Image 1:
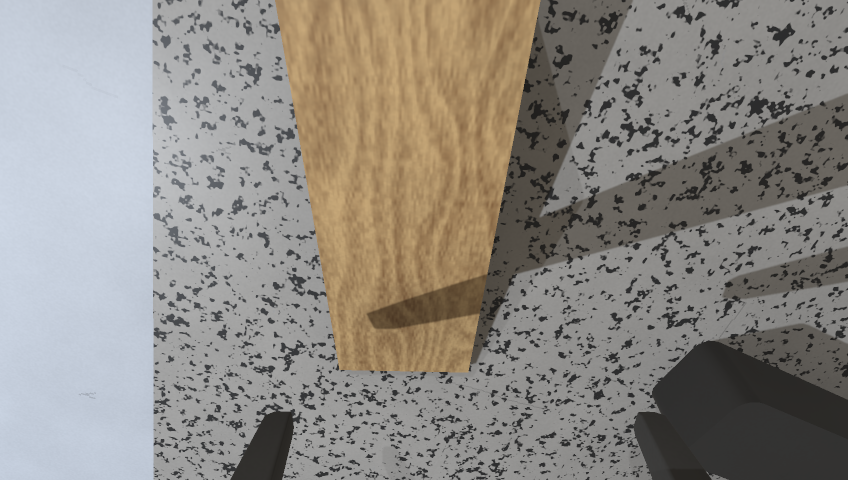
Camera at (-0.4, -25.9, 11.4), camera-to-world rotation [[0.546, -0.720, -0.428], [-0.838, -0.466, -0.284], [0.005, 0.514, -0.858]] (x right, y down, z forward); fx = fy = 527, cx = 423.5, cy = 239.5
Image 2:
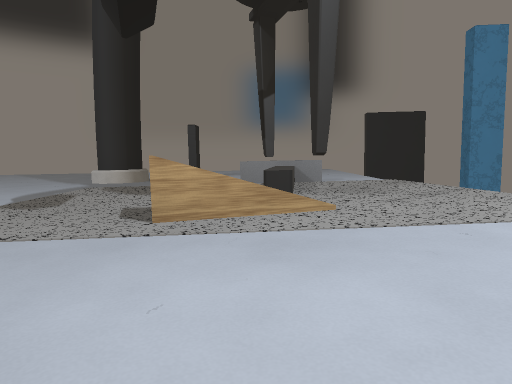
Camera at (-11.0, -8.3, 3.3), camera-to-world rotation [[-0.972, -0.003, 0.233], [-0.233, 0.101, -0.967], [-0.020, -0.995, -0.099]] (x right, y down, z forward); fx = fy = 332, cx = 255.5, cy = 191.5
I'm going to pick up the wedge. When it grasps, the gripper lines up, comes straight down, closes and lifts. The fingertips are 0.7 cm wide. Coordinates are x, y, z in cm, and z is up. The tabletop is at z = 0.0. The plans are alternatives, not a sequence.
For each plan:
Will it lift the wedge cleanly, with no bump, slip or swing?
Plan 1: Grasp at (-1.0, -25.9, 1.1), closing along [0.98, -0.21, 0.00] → No.
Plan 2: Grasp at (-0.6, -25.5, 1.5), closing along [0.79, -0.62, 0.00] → No.
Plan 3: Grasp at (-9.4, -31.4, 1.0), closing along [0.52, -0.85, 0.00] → No.
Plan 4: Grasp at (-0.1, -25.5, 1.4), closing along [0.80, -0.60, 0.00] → No.
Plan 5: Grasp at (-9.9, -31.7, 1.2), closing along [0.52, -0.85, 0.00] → No.
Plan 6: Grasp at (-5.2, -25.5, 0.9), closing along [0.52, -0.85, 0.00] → No.
